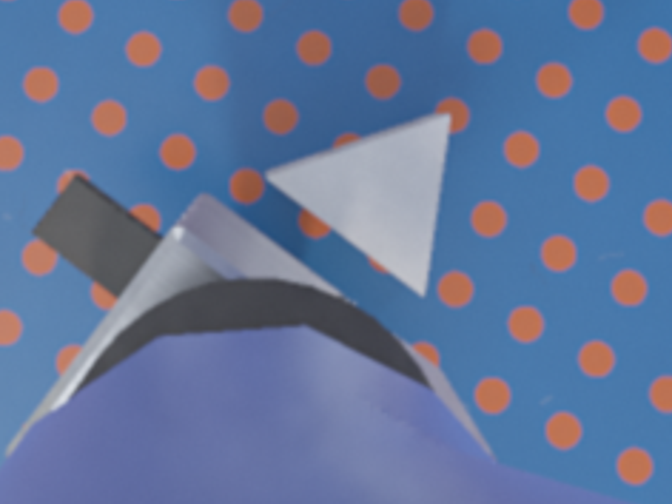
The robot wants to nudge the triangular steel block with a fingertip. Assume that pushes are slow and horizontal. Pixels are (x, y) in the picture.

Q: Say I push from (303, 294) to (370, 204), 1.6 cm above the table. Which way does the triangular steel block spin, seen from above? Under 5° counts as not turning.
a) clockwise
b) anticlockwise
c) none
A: c
